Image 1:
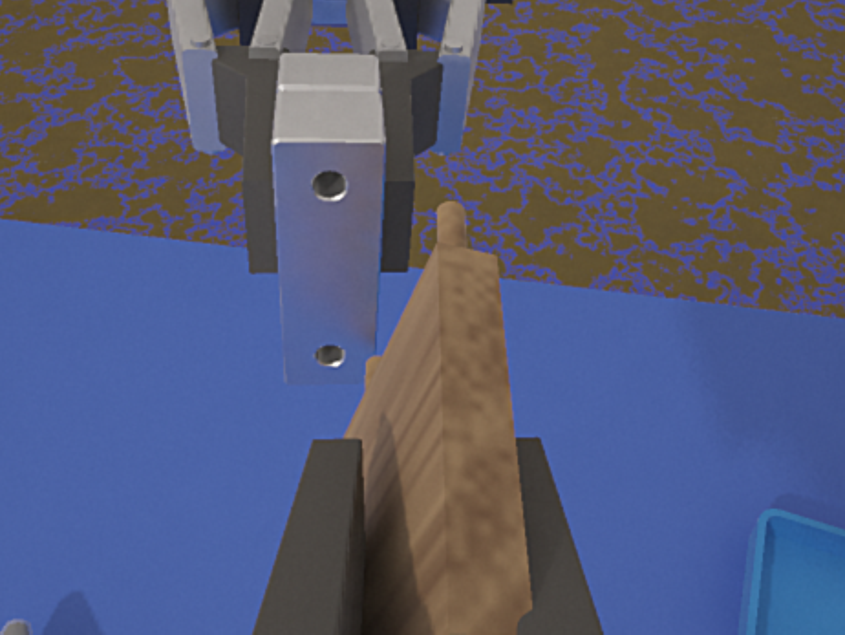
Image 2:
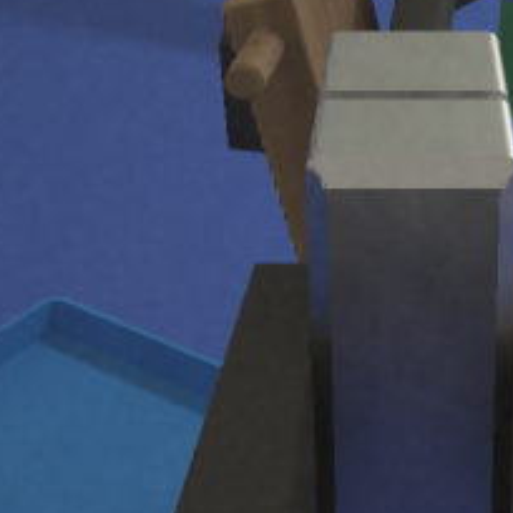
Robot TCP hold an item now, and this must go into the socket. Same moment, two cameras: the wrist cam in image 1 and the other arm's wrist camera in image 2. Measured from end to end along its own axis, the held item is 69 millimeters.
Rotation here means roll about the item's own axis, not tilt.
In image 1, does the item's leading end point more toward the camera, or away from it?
Away
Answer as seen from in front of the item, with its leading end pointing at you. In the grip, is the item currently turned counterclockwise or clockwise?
Counterclockwise
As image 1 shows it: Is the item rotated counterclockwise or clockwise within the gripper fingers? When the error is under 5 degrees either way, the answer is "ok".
Clockwise
